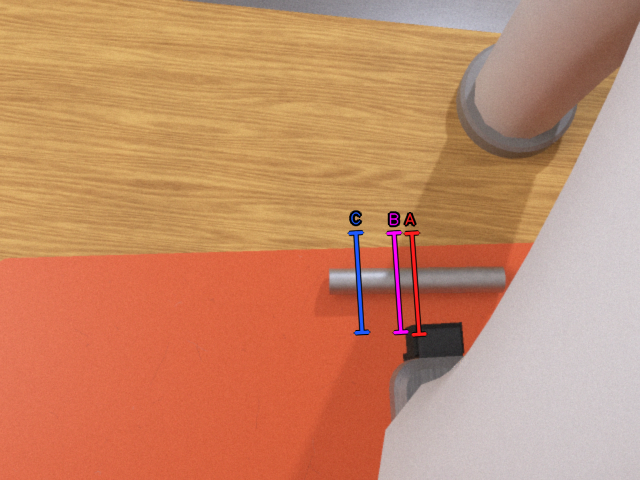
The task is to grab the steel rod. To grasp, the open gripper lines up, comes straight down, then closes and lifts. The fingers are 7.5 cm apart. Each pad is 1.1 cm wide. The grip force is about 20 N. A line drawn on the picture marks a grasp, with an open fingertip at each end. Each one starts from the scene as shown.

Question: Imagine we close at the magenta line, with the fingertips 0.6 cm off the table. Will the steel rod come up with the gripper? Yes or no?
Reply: Yes

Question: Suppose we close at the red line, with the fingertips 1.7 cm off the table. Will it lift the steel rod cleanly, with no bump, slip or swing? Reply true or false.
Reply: false

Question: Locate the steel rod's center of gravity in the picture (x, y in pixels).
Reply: (415, 280)
